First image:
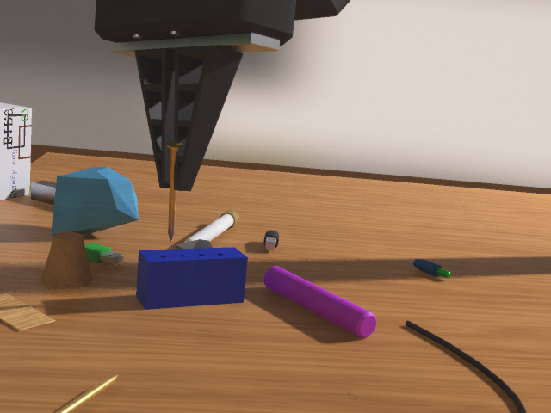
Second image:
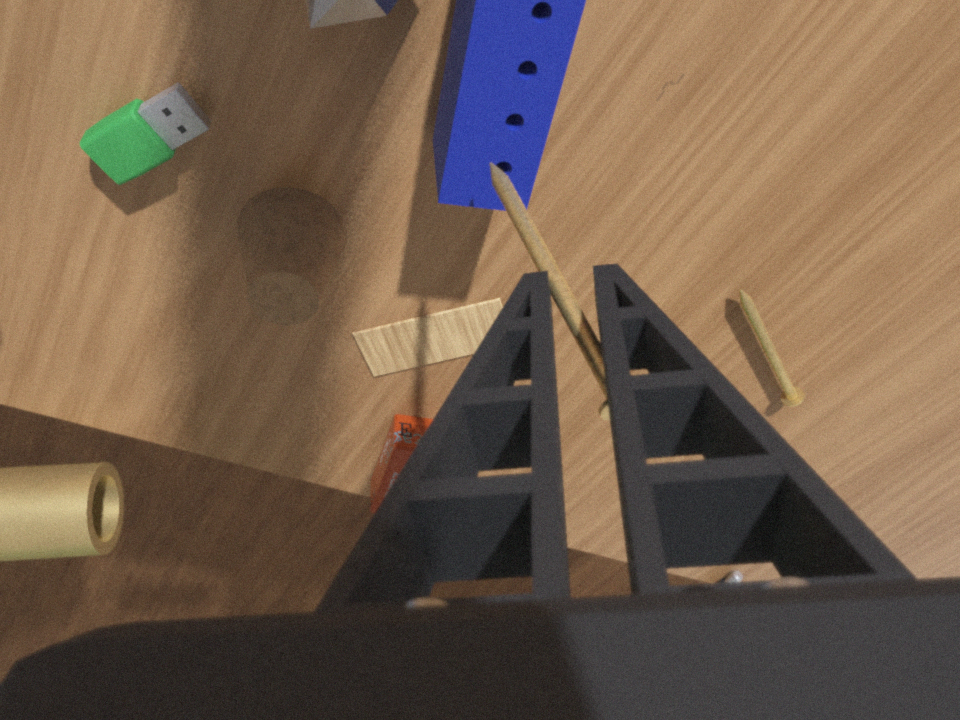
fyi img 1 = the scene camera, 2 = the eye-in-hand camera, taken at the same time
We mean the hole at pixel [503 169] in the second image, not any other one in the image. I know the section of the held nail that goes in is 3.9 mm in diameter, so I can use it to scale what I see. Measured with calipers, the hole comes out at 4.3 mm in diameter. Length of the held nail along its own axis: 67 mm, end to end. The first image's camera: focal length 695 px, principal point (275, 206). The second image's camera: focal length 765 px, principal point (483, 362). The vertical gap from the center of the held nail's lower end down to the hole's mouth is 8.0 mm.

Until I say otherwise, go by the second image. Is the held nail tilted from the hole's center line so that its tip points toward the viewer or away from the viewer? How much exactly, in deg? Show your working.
If it were straight, the held nail would be seen about 32° from end-on
It's seen about 46° from end-on
Its tail end leans 46 - 32 = 14° away from the viewer, so its tip points toward the viewer
Final answer: Toward, 14°
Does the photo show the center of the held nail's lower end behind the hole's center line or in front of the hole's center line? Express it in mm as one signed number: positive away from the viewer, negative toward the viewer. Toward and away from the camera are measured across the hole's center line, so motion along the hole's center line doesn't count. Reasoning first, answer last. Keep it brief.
The second image: tip at (490, 163), hole at (503, 169)
The first image: tip at (170, 241), hole at (163, 256)
Let g be the gap along the axis, d the offset away from the second image's camera, and s the offset to the right in the second image
s ≈ -2.5 mm
In the second image it looks -1.9 mm out along the axis: 0.53 g + 0.85 d + 0.01 s = -1.9
In the first image it looks 9.6 mm out along the axis: 0.95 g - 0.19 d - 0.23 s = 9.6
Solving: g = 8.1 mm, d = -7.2 mm
Final answer: -7.2
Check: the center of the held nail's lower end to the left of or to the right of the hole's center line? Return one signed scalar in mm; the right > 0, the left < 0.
-2.5
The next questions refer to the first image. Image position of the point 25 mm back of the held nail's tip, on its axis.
(172, 206)
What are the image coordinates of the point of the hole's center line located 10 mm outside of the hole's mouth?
(164, 240)
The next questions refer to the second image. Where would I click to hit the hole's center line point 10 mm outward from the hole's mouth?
(507, 193)
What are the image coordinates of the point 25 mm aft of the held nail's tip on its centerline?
(533, 242)
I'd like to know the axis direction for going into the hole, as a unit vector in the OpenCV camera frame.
[-0.09, -0.71, 0.69]
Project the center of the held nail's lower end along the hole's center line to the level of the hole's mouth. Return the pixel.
(487, 144)
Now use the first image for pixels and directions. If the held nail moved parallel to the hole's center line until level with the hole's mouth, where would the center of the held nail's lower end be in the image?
(169, 253)
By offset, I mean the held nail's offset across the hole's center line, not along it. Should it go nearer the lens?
Yes
